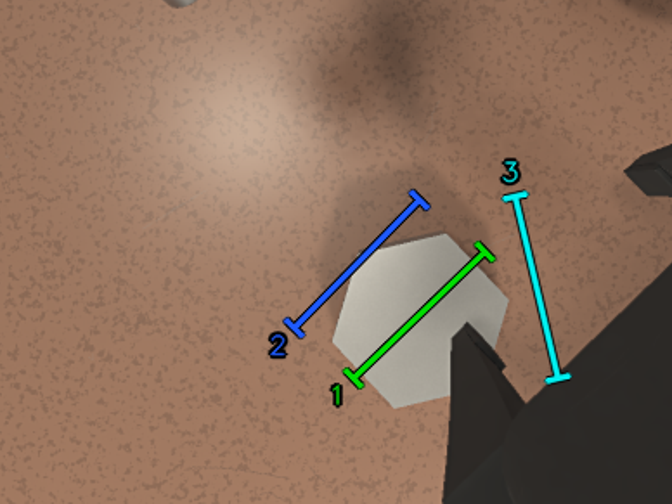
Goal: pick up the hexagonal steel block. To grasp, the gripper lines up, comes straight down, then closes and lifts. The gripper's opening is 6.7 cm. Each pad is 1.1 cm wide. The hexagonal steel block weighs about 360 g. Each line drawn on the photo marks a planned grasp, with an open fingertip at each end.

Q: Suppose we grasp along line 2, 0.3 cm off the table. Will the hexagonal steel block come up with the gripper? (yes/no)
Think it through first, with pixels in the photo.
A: Open fingertips: (294, 327) and (419, 200)
Way in: clear.
The fingers overlap it by 1.5 cm from their tips.
They meet a corner or a slope.
That's too steep for friction to hold.
Answer: no
